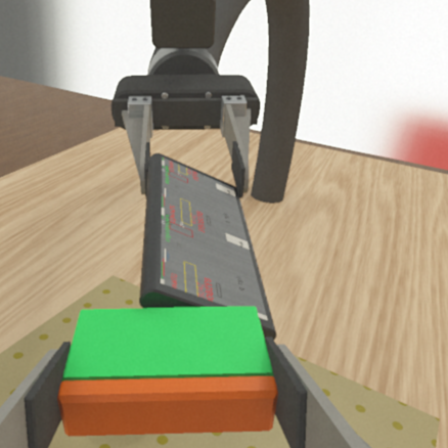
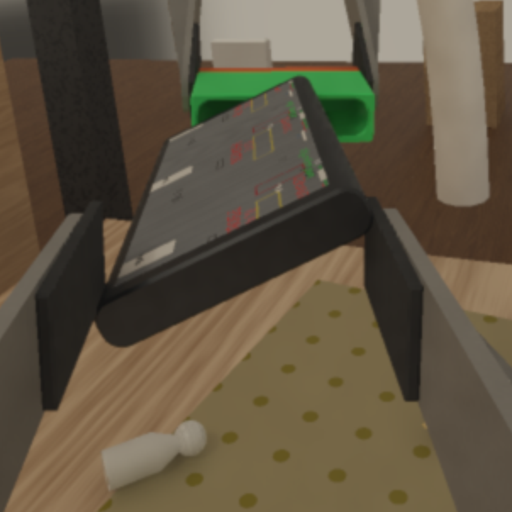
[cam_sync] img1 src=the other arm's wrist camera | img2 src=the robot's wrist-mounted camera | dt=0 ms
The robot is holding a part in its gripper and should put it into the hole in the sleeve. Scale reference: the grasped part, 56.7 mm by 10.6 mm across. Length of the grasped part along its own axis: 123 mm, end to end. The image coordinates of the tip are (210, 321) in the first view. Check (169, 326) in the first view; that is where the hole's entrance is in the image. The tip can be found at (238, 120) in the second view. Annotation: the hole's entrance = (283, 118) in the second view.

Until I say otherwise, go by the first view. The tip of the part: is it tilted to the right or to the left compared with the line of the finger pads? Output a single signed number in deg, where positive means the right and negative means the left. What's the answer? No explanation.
0
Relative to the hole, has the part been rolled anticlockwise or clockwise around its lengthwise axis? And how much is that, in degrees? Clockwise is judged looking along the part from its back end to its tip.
Anticlockwise, 26 deg
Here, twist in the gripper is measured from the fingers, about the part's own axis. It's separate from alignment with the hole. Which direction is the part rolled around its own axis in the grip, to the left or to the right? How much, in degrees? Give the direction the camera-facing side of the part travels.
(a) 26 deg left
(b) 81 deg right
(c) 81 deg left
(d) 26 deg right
d
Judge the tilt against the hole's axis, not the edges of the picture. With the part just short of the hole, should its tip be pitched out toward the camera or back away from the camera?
Out toward the camera
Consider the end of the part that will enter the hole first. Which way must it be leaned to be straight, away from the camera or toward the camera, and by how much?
Toward the camera, 4°
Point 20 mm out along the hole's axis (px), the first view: (169, 294)
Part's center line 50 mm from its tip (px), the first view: (202, 246)
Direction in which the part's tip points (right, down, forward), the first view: [0.04, 0.60, -0.80]
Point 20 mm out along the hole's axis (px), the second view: (285, 137)
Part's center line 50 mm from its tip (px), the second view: (236, 160)
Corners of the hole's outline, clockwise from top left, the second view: (197, 100), (368, 99), (367, 136), (198, 138)
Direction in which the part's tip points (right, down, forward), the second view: [-0.04, -0.18, 0.98]
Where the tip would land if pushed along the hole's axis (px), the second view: (238, 118)
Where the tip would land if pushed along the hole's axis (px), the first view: (211, 324)
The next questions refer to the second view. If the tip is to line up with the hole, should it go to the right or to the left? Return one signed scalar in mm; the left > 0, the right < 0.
-15.7
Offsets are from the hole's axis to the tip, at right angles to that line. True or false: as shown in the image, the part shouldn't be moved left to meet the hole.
True
